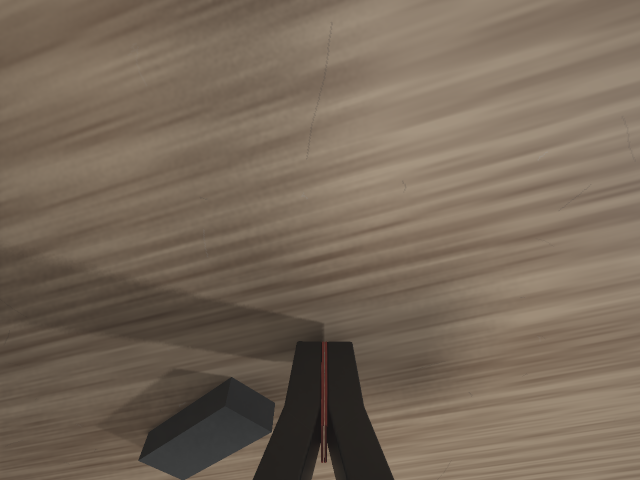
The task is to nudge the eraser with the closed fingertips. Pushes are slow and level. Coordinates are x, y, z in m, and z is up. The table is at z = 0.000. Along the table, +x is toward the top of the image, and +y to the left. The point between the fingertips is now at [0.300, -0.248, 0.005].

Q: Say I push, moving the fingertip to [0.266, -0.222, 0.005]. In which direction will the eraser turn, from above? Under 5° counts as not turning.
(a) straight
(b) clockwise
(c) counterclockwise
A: b
